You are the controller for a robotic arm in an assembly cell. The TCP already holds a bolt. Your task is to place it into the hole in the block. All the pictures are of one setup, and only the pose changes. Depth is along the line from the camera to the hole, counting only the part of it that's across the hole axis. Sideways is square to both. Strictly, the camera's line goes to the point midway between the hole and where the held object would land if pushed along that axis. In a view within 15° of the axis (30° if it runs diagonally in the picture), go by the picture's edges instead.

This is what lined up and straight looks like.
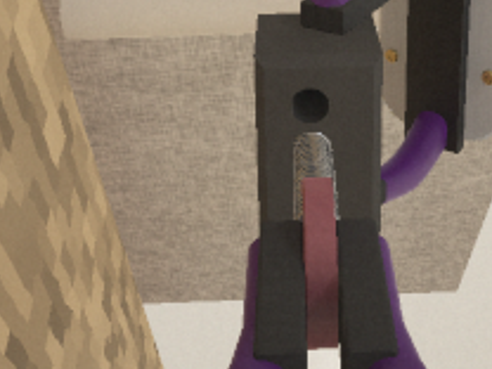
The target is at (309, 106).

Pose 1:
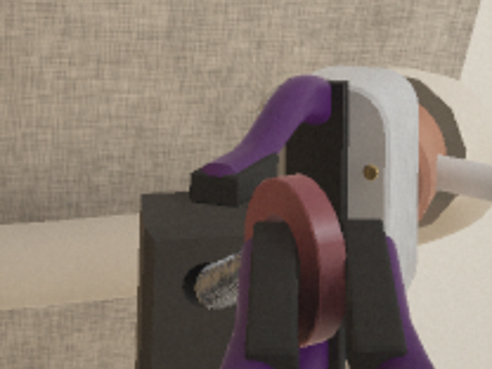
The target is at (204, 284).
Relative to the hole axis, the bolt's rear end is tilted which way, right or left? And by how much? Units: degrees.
right, 23 degrees

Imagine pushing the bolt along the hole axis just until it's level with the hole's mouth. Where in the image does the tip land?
(207, 267)

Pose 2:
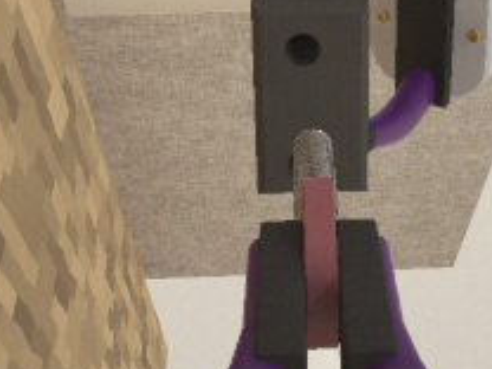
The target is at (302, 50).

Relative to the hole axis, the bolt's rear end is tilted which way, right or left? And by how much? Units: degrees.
0 degrees

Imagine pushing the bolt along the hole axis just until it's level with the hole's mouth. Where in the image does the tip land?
(307, 67)

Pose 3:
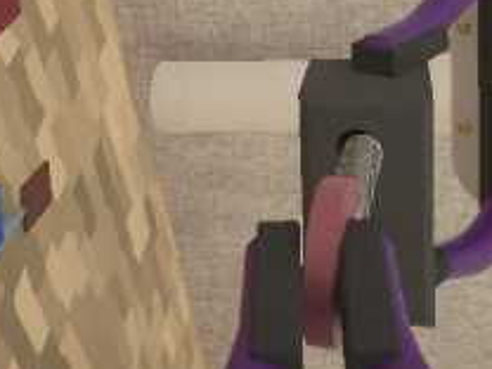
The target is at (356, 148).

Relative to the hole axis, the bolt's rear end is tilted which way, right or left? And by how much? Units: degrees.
left, 6 degrees

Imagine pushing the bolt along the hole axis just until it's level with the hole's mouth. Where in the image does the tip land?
(364, 133)

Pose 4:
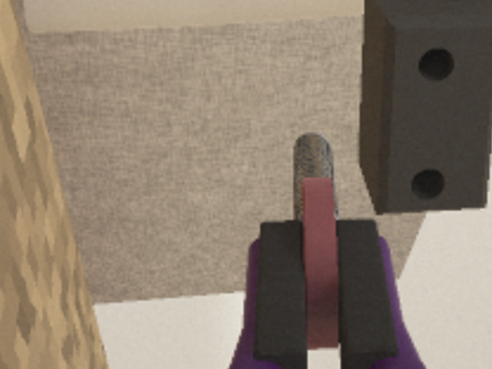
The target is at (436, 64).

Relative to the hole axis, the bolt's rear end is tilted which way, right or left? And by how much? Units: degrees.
left, 5 degrees

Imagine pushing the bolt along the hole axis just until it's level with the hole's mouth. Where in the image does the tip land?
(298, 89)

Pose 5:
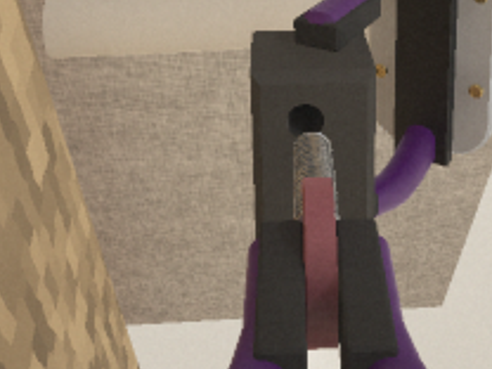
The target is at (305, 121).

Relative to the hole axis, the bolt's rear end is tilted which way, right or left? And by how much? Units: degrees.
left, 2 degrees

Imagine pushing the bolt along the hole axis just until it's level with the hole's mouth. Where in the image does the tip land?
(307, 101)

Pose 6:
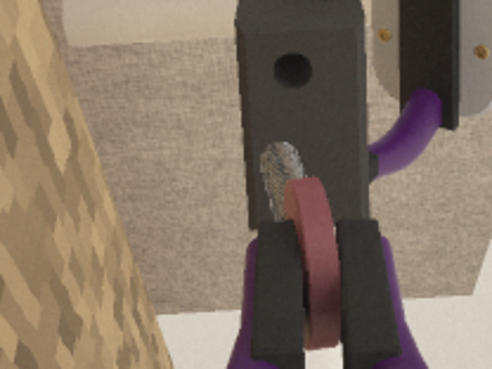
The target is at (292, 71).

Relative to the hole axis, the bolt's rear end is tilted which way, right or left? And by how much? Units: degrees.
right, 9 degrees

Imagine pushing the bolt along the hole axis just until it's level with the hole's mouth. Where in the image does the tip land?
(279, 115)

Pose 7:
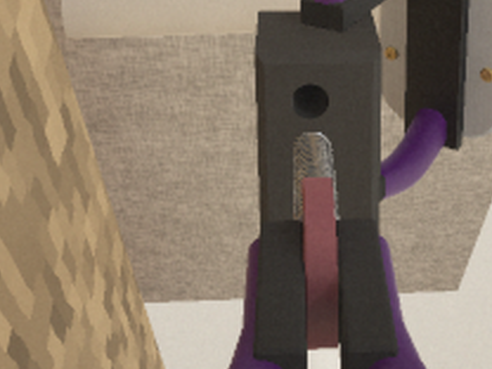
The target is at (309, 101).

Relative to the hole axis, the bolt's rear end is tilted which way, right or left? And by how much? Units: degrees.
0 degrees

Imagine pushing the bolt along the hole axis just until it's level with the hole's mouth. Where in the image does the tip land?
(309, 101)
